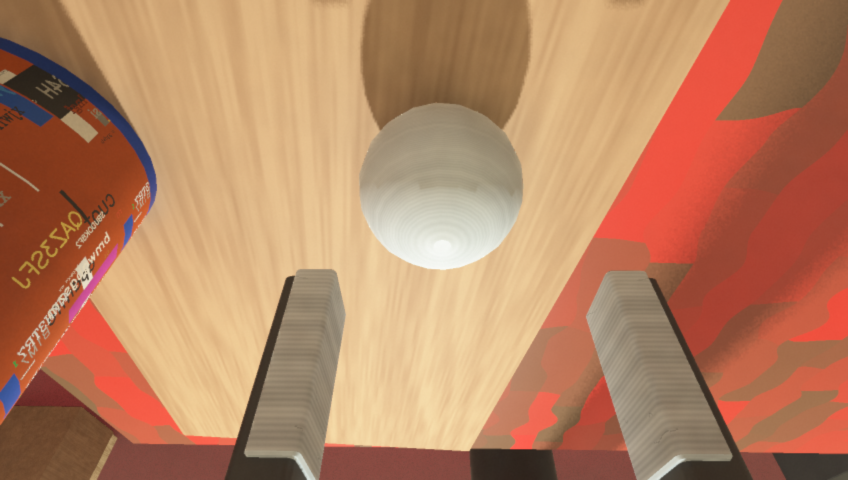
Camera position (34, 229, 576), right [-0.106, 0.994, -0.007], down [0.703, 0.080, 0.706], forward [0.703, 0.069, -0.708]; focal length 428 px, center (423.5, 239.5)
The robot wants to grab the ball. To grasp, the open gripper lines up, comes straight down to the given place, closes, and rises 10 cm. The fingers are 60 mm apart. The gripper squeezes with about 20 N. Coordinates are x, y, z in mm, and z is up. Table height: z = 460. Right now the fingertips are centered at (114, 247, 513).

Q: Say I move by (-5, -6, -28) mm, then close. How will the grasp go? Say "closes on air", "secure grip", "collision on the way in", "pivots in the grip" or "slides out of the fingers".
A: secure grip

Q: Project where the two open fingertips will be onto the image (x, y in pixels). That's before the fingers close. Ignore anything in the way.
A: (334, 201) and (552, 202)

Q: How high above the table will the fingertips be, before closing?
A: 26 mm

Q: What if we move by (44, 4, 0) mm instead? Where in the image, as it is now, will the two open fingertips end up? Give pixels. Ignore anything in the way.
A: (360, 381) and (553, 383)

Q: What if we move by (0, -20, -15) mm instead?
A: (270, 241) and (502, 242)
